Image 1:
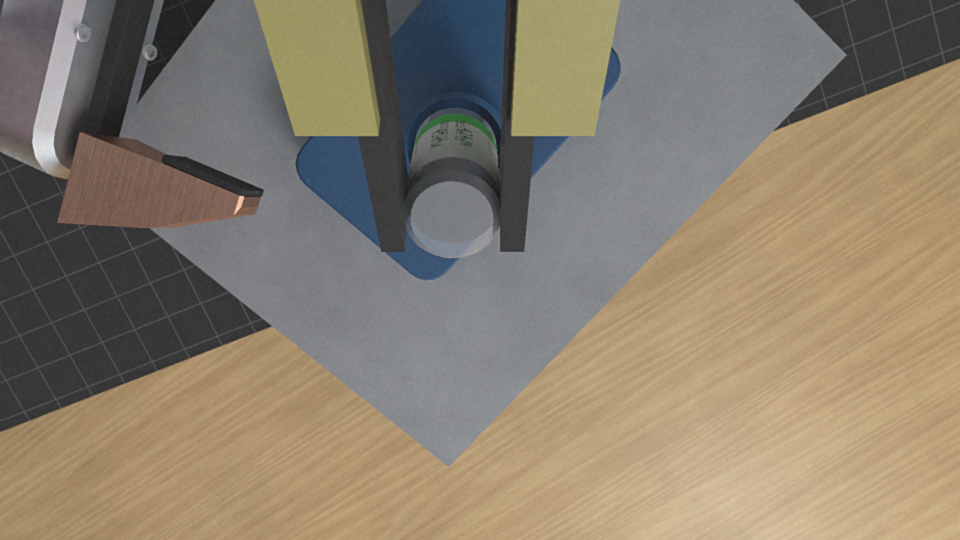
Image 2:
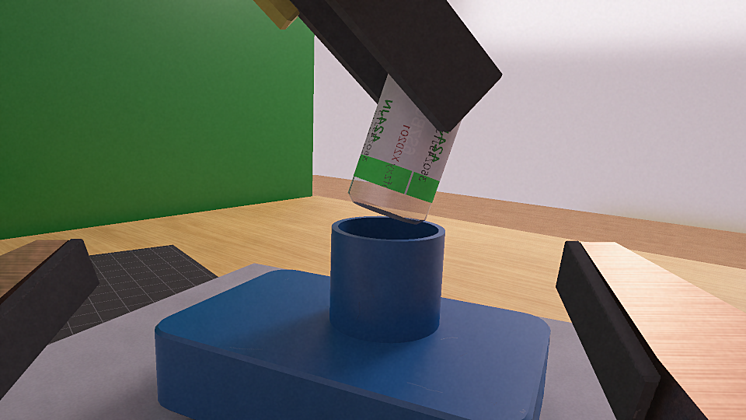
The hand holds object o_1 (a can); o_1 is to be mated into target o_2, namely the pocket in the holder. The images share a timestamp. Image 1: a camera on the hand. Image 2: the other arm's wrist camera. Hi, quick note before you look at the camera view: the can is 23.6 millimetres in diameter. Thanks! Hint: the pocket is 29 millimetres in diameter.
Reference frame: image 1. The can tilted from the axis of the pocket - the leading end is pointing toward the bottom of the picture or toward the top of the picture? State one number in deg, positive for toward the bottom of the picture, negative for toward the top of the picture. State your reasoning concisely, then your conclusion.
Leading end at x=455, y=144
30 mm back along its center line: x=453, y=188
If it were straight, that would be at x=451, y=152
The difference has a component of 36.5 px toward the bottom of the picture
At about 3.94 px/mm, that's 36.5 / 3.94 = 9.3 mm
Its tail end leans asin(9.3 / 30) = 18° that way, so its leading end points toward the top of the picture
=> -18

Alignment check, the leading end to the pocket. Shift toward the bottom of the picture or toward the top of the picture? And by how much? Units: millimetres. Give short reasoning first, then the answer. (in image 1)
Leading end at x=455, y=144, pocket at x=455, y=148
Gap along the axis ≈ 4.3 mm
Pushed straight in, it lands at x=456, y=143
Its miss has a component of 4.4 px toward the top of the picture
Scale that way ≈ 3.39 px/mm
Offset = 4.4 / 3.39 = 1.3 mm
=> Down, 1.3 mm

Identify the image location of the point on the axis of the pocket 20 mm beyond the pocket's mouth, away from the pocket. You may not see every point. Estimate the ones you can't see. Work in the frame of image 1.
x=453, y=153

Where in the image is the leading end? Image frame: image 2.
x=384, y=212

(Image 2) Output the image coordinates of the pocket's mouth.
x=388, y=227

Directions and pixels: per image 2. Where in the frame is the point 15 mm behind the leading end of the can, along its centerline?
x=401, y=162

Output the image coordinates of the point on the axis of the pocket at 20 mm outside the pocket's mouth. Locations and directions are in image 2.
x=391, y=157

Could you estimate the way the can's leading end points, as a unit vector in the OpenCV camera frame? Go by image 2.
[-0.33, 0.94, 0.07]

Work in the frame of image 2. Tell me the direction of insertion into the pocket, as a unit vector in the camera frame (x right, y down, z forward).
[-0.04, 0.98, 0.18]

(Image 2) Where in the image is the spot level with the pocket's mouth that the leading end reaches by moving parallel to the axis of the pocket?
x=383, y=227
